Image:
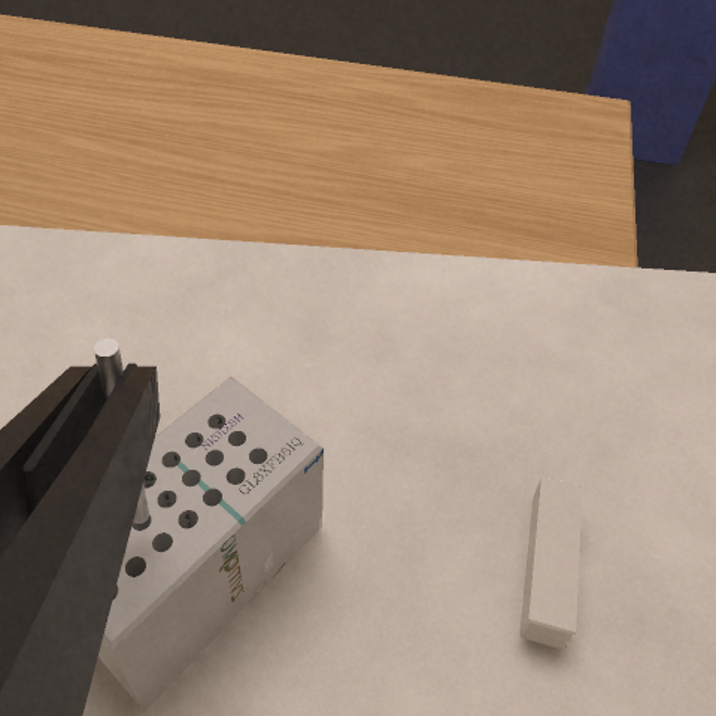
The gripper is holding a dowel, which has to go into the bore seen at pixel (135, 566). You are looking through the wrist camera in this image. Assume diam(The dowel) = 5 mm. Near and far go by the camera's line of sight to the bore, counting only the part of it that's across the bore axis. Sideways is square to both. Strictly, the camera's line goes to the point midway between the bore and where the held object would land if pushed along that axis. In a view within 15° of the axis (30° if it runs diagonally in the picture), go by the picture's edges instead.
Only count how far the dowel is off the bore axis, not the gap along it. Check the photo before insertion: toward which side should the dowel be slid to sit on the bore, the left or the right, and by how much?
The left, 6 mm
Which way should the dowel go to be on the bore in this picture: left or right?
left
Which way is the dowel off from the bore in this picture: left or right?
right
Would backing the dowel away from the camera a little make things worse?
Yes
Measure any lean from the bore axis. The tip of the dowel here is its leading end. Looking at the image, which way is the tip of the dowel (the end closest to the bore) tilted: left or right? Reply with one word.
left
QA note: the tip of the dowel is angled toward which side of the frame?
Left
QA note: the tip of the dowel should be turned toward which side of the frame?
Right
